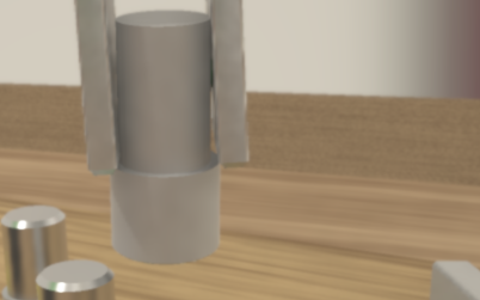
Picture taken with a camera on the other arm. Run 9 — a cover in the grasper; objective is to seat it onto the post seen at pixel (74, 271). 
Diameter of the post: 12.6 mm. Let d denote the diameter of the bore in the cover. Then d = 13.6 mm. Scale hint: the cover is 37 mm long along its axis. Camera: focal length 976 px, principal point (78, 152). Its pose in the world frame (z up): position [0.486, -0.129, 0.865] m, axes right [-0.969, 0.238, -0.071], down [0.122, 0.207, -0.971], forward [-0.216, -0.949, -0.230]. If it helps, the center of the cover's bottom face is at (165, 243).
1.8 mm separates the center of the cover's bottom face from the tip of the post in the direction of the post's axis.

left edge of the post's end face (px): (41, 273)
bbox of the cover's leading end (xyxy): [112, 223, 219, 265]
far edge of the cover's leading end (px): (162, 223)
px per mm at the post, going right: 6.2
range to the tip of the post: 15.8 cm
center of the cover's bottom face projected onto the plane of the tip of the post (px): (165, 253)
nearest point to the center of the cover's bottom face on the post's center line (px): (73, 260)
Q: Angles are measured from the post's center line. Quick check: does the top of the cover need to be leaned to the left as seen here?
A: Yes.
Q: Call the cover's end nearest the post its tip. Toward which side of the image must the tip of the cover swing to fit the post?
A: Right
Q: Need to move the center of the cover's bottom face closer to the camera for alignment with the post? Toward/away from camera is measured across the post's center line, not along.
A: yes
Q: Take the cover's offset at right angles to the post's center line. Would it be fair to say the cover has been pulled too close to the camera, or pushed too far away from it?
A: pushed
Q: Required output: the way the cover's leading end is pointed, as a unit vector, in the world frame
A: [0.02, -0.08, -1.00]
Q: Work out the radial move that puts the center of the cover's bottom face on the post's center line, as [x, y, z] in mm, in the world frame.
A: [16.0, 1.7, 0.0]
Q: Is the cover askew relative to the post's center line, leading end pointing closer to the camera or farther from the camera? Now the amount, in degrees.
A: 4 deg farther
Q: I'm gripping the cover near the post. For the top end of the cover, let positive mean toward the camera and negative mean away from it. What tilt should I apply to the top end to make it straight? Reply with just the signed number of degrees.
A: -4
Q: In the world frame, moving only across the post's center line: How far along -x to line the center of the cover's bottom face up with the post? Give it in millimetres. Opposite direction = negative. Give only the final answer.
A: -16.0
